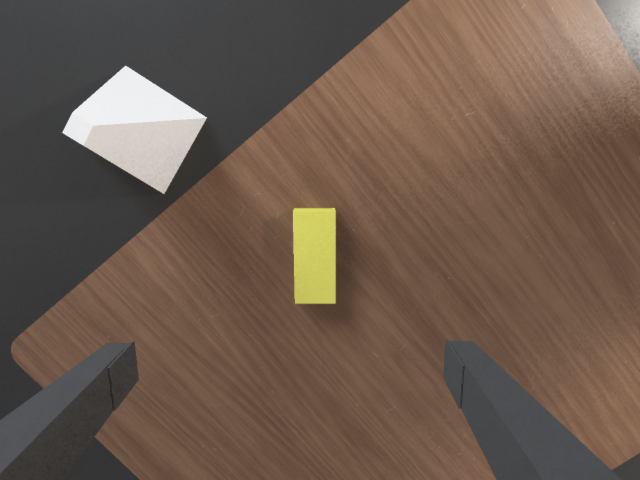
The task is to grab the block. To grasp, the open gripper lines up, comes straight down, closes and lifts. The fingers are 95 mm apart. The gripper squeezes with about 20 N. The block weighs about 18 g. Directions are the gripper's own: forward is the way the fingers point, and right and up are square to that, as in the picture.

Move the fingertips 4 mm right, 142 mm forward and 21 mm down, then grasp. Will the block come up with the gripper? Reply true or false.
true
